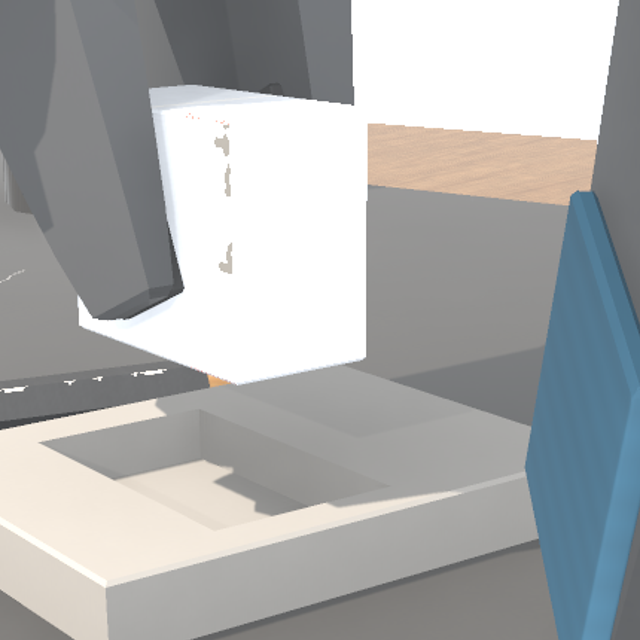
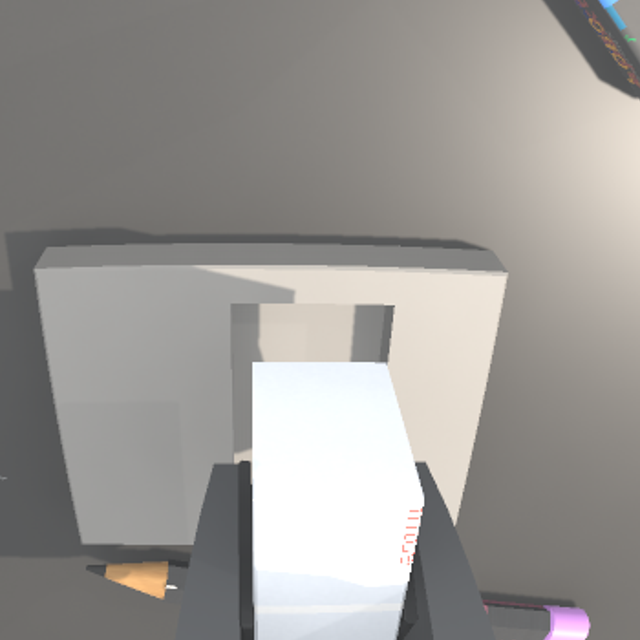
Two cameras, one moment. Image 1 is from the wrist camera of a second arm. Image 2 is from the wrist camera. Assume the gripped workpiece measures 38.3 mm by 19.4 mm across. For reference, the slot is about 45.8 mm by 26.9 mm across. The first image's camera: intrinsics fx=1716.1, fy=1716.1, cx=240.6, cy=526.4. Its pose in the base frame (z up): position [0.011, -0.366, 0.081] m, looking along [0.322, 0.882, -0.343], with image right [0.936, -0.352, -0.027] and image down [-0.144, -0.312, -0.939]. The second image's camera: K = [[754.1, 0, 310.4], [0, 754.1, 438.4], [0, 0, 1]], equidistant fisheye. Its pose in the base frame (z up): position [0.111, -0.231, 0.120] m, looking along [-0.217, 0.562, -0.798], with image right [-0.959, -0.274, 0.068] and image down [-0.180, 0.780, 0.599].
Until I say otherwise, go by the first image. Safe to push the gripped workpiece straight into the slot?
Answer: Yes. It's lined up and straight, so slide it straight in.
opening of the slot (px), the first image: (205, 463)
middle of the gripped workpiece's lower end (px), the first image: (216, 343)
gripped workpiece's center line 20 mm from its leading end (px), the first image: (212, 188)
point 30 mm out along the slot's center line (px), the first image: (198, 241)
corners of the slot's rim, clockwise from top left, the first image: (38, 442), (198, 408), (390, 486), (214, 530)
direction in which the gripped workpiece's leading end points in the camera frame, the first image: [0.02, 0.94, 0.34]
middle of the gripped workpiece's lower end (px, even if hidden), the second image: (313, 463)
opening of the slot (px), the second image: (307, 417)
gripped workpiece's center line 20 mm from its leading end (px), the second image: (322, 553)
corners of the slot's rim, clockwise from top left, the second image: (231, 303), (394, 305), (369, 511), (234, 512)
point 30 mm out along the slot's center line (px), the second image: (320, 534)
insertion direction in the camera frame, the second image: [-0.07, -0.60, 0.80]
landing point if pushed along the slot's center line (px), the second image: (306, 403)
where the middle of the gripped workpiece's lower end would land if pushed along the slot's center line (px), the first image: (220, 468)
